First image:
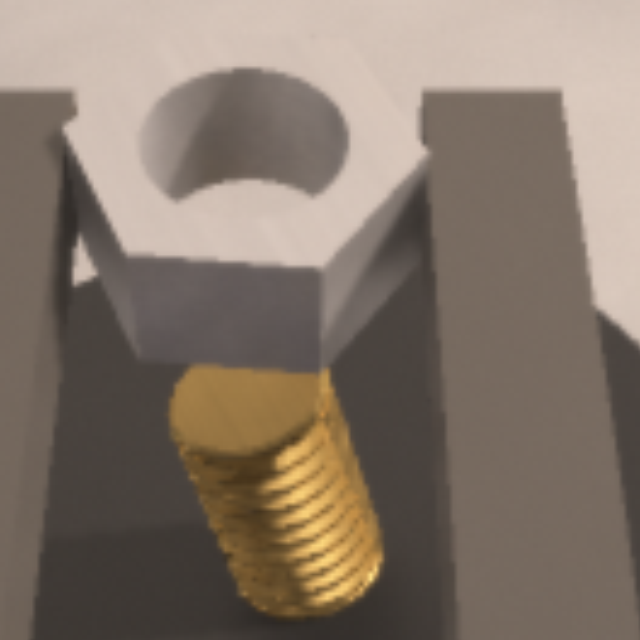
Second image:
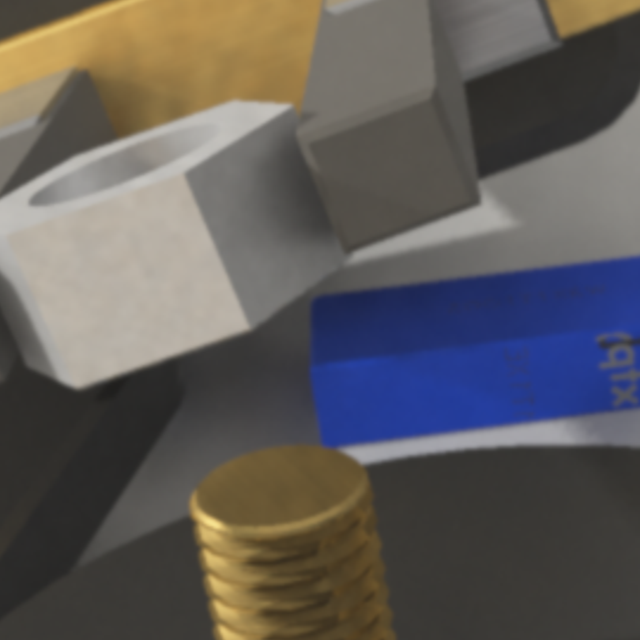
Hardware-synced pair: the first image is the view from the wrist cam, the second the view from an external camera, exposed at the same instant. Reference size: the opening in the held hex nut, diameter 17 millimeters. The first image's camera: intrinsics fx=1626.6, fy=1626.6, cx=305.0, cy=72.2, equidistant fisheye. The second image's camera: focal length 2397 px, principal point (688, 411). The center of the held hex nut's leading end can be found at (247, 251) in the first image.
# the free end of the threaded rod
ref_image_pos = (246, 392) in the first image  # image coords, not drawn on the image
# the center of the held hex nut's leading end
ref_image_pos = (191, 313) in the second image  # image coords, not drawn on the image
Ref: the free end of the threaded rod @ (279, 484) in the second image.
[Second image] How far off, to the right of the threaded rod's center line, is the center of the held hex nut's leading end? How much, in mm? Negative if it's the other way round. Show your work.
Leading end at (191, 313), threaded rod at (279, 484)
Gap along the axis ≈ 17.0 mm
Pushed straight on, it lands at (224, 489)
Its miss has a component of 54.2 px to the left
Scale that way ≈ 11.66 px/mm
Offset = 54.2 / 11.66 = 4.6 mm
So: -4.6

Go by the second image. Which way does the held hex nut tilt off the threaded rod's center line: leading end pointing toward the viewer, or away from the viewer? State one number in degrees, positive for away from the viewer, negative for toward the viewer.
-10

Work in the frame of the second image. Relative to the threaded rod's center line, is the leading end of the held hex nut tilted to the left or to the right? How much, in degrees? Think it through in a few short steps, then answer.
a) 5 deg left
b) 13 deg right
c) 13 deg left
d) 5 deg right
Leading end at (191, 313)
10 mm back along its center line: (143, 204)
If it were straight, that would be at (170, 203)
The difference has a component of 27.1 px to the left
At about 12.41 px/mm, that's 27.1 / 12.41 = 2.2 mm
Its back end leans asin(2.2 / 10) = 13° that way, so its leading end points to the right
So: b
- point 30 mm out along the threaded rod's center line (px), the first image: (152, 139)
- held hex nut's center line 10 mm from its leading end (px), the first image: (244, 171)
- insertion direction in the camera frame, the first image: [0.23, 0.81, 0.54]
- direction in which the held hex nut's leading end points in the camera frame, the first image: [0.00, 0.73, 0.68]
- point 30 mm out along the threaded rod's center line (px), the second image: (222, 163)
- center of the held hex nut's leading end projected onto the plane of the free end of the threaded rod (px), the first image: (295, 388)

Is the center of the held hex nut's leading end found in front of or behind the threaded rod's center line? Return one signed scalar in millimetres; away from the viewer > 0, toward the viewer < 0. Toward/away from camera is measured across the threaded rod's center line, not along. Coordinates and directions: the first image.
-1.7

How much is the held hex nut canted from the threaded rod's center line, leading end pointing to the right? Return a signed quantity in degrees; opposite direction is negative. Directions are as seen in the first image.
-11

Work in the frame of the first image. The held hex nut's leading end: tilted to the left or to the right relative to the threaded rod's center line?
left
